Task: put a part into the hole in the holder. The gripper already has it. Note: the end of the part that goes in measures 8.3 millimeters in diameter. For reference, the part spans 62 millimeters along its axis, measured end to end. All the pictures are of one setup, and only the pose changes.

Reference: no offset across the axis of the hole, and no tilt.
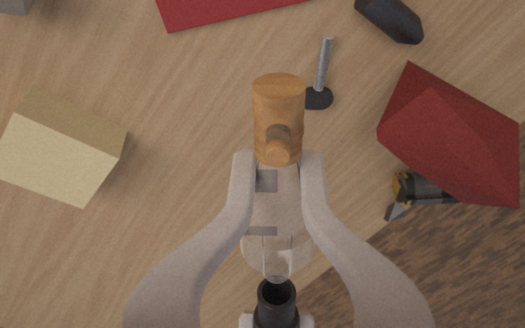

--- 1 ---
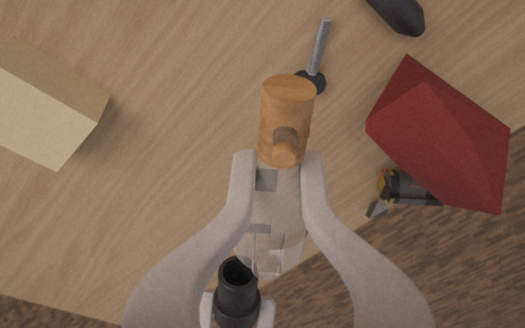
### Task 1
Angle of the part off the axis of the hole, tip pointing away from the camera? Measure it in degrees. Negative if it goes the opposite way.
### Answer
0

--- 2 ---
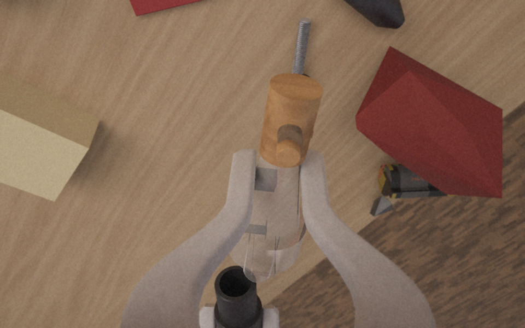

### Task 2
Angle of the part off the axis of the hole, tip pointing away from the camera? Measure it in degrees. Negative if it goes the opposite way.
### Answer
1

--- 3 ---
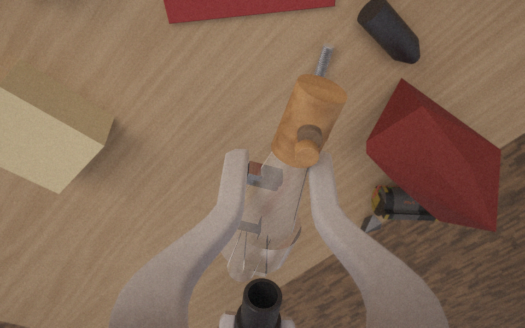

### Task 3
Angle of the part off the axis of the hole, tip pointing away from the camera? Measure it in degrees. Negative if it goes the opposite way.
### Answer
-2

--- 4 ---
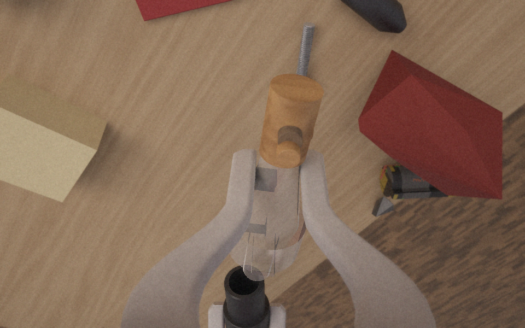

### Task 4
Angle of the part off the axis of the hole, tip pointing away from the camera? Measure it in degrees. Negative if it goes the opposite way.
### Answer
2

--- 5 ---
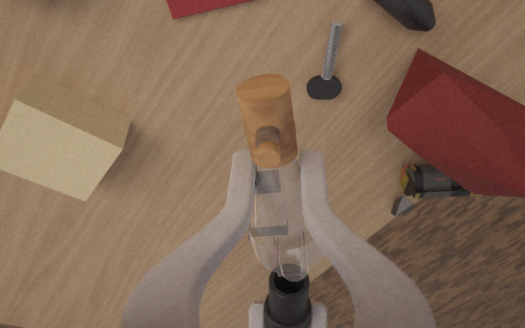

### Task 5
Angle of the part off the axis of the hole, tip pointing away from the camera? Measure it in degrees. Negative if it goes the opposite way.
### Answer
2

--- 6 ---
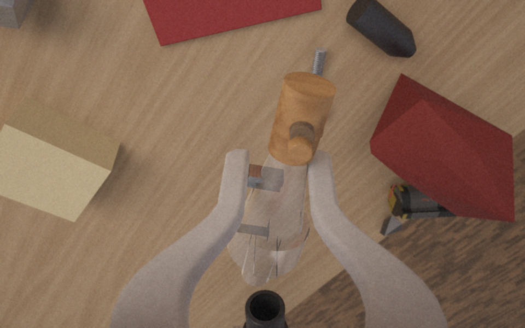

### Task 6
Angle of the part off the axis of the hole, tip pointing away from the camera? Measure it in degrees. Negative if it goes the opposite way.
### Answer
0

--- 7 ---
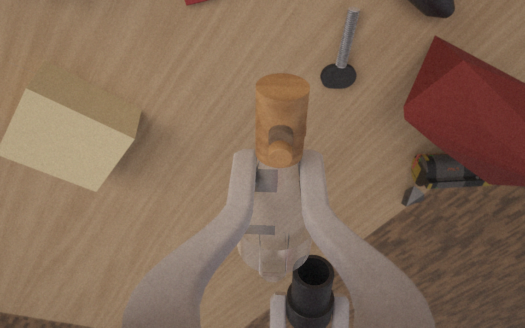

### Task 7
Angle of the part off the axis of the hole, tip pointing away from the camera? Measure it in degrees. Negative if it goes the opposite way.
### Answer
-1
